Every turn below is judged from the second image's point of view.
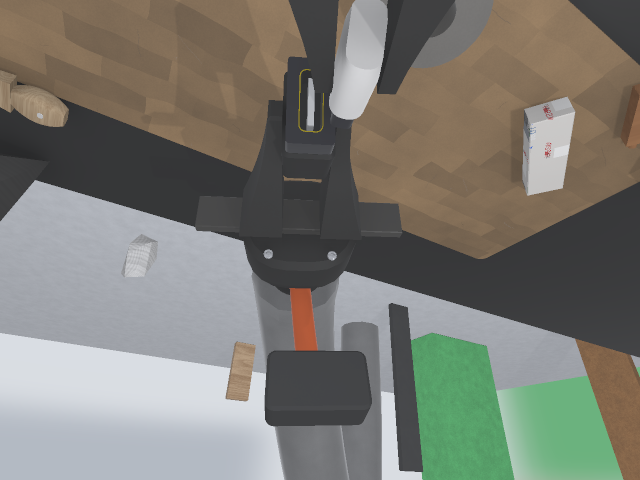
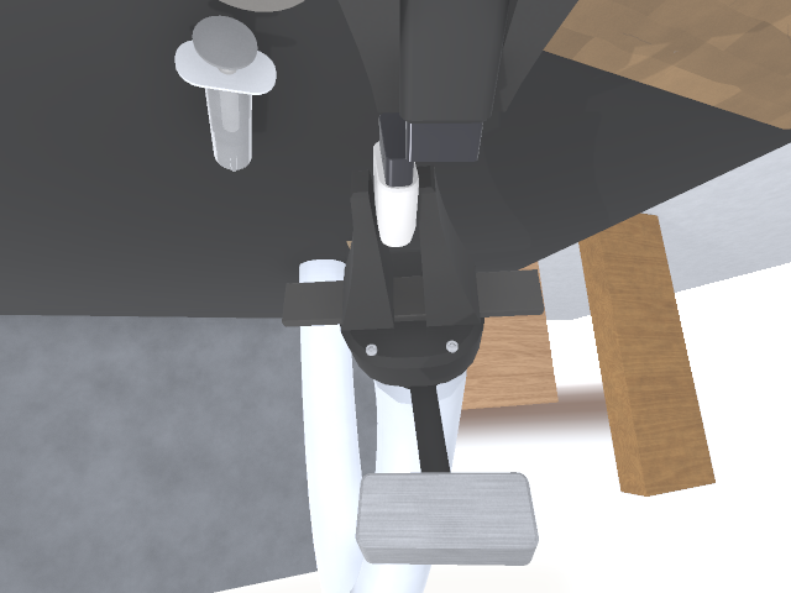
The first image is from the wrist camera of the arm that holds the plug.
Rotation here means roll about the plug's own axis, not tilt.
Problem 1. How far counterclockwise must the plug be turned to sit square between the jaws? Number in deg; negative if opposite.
-7
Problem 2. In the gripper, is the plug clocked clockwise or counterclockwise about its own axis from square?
Counterclockwise
